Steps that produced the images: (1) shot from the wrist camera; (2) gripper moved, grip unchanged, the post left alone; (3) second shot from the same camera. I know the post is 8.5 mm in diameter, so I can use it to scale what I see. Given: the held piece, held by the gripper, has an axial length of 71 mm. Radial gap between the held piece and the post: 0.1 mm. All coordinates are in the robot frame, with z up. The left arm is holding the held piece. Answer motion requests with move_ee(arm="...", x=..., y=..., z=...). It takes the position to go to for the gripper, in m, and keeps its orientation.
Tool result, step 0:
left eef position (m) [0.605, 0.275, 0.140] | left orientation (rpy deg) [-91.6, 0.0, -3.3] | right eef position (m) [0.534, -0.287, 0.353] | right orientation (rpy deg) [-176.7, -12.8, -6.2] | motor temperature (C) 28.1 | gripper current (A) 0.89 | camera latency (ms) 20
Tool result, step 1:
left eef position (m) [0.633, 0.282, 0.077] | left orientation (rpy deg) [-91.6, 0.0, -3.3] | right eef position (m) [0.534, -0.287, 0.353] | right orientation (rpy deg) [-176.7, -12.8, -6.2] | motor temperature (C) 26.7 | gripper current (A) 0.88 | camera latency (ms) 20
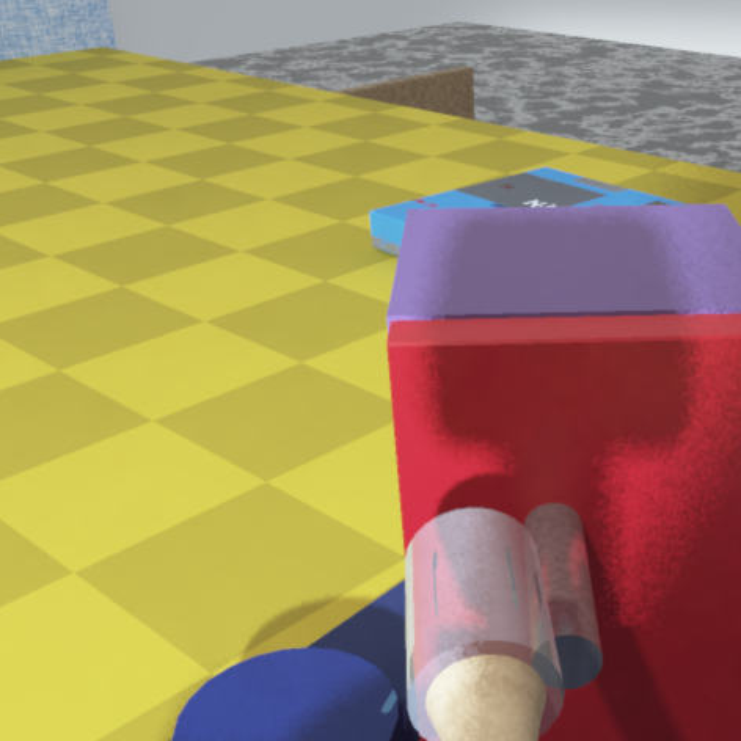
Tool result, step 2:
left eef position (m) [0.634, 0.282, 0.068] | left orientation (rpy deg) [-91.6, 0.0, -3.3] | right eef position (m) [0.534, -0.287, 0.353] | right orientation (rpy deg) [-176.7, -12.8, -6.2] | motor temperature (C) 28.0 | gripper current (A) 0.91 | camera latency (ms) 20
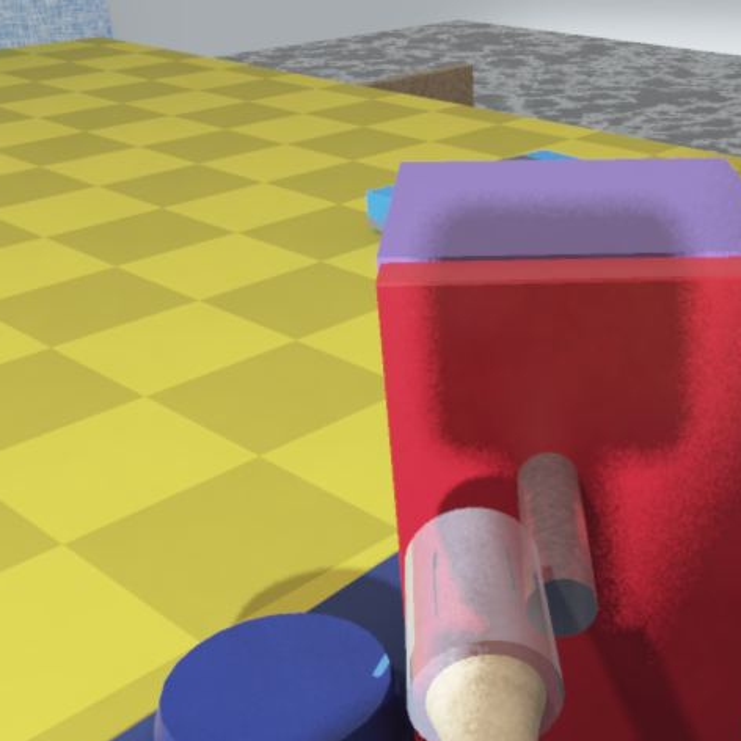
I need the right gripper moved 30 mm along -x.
move_ee(arm="right", x=0.504, y=-0.287, z=0.353)
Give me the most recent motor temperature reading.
28.0 C
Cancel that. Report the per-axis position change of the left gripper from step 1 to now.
[0.001, 0.000, -0.009]
